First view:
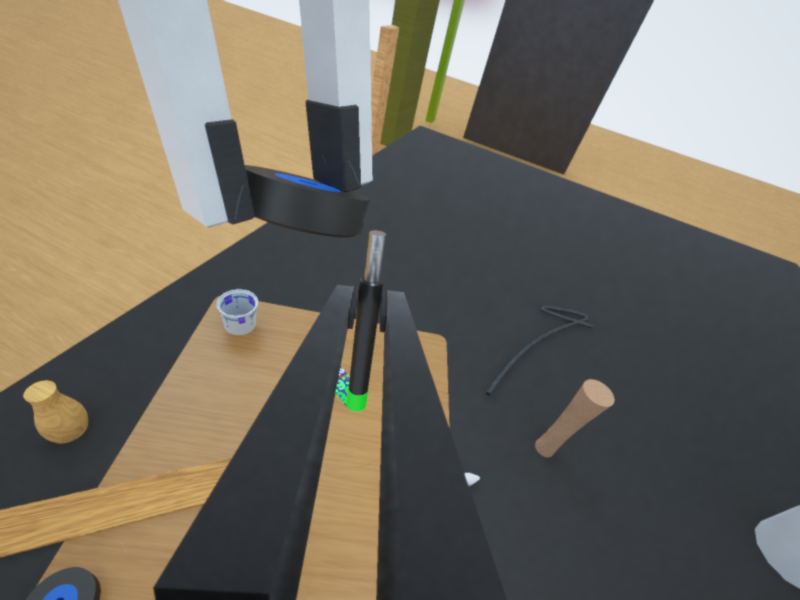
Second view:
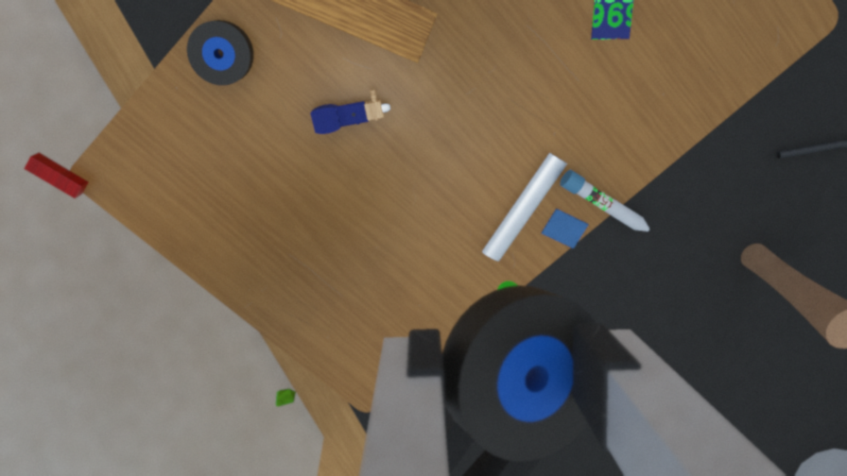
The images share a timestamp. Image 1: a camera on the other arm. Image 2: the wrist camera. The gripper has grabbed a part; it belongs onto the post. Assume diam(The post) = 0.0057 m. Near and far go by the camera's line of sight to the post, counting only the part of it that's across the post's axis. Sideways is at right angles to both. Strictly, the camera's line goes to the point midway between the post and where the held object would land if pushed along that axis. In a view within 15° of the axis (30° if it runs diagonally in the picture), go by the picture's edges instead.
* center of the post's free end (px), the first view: (377, 233)
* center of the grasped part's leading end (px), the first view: (301, 219)
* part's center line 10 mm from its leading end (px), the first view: (307, 185)
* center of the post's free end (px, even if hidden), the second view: (607, 366)
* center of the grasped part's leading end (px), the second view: (511, 363)
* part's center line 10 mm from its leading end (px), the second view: (534, 377)
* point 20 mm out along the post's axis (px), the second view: (651, 399)
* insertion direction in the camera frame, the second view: [-0.18, -0.15, 0.97]
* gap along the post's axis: 5.8 mm
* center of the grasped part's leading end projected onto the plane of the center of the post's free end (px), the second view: (503, 354)
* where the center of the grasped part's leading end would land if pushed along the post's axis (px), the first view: (300, 237)
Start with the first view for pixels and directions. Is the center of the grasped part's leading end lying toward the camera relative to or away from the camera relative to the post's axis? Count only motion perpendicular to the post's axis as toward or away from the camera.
toward
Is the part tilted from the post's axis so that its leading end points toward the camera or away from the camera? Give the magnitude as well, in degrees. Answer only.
7° toward
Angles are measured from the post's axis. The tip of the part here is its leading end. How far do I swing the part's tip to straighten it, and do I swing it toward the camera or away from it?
7°, away from the camera
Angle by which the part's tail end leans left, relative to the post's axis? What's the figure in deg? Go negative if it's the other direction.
-8
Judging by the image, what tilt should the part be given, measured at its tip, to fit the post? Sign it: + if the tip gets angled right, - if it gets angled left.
8°
